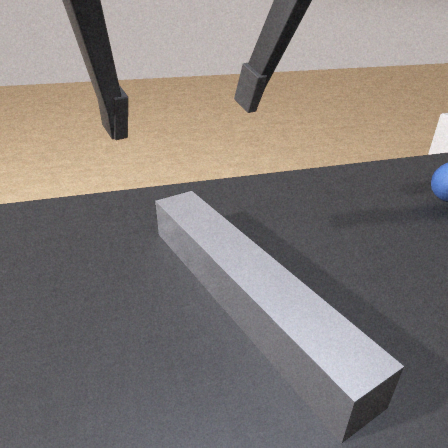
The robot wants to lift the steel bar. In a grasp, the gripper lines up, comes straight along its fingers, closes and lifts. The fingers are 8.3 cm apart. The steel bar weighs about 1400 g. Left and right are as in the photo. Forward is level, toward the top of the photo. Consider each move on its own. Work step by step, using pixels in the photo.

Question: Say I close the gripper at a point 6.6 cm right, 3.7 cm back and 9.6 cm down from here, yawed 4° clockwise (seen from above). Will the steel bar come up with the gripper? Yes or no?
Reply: Open fingertips: (234, 299) and (333, 257)
Their height above the table: 0.5 cm
Way in: a finger hits the steel bar at (251, 285).
Answer: No

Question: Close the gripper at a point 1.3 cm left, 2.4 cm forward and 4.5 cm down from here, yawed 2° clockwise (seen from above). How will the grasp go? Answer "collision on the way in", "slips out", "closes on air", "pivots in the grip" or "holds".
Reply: Open fingertips: (118, 182) and (221, 156)
Their height above the table: 5.5 cm
Way in: clear.
Between the pads: nothing. They close 2.4 cm short of it.
Answer: closes on air
